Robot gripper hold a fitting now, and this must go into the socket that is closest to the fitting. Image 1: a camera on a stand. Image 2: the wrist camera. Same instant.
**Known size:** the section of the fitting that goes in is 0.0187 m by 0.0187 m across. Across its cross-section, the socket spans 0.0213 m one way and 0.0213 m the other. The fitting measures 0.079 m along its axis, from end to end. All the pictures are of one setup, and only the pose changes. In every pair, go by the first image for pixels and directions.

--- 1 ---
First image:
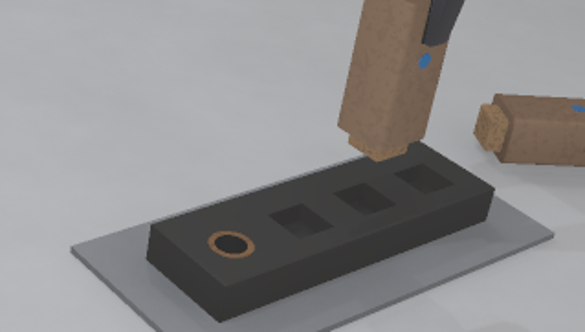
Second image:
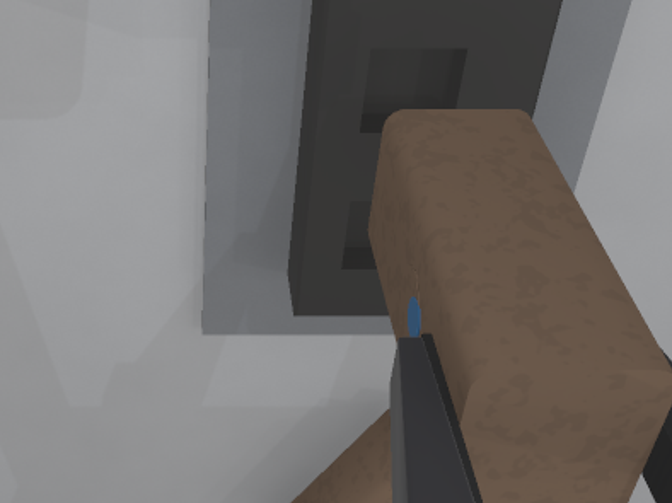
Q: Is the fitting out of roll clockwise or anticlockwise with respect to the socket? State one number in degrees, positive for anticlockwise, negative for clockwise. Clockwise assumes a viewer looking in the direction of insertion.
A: 0.0
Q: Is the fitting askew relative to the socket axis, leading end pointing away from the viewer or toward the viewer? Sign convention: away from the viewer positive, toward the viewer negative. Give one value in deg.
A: 0.0
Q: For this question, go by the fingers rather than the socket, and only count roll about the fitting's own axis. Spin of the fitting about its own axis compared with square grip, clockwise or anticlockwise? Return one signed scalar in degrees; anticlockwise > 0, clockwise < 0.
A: 0.0
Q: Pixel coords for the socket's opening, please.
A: (364, 198)

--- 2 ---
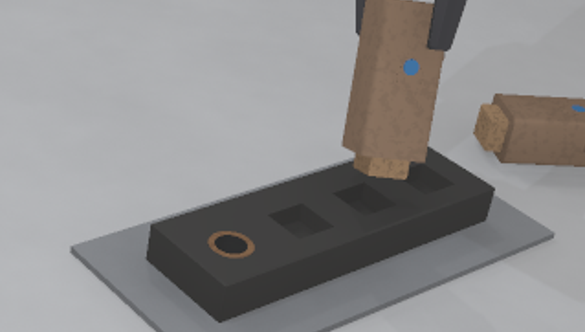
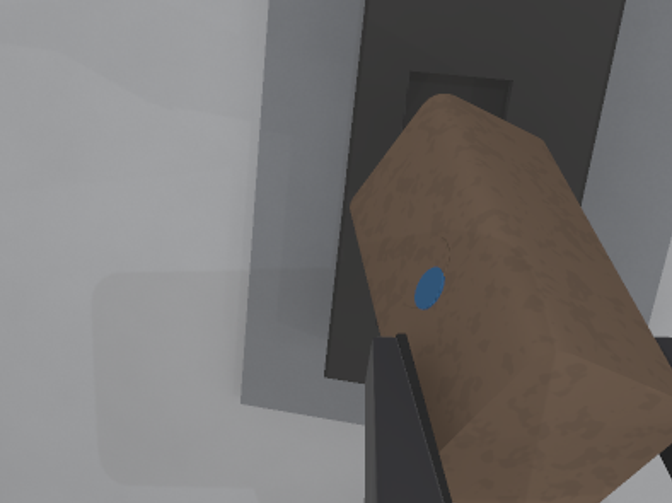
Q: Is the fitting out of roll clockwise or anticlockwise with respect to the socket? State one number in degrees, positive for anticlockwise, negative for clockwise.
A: -26.9
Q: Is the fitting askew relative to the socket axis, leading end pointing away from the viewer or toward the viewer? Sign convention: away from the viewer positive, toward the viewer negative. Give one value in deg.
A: -20.4
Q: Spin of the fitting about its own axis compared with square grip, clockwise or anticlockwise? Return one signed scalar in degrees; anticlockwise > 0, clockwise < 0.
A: -26.9
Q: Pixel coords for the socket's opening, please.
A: (364, 198)

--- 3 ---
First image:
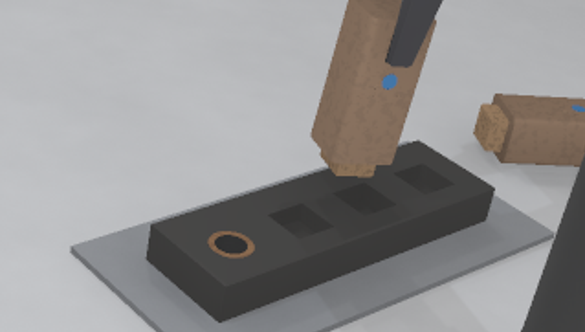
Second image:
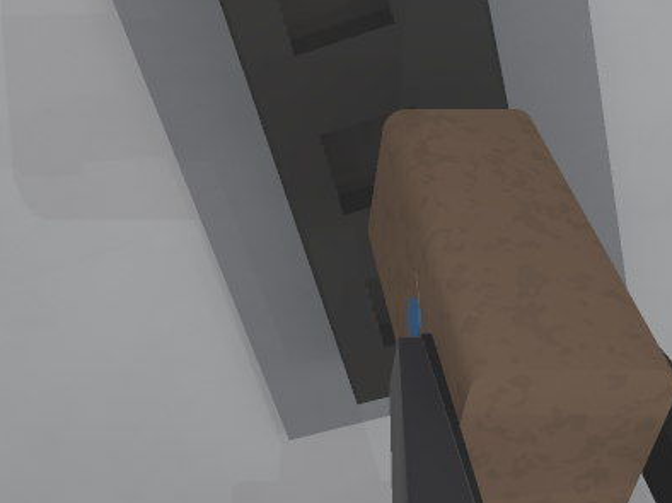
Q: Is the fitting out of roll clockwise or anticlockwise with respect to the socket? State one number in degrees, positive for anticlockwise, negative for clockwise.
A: -19.9
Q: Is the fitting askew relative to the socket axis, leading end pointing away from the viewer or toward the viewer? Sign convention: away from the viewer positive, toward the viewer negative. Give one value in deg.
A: -3.3
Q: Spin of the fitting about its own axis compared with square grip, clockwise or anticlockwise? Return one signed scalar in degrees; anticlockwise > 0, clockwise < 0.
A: 0.0
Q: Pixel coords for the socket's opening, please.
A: (364, 198)
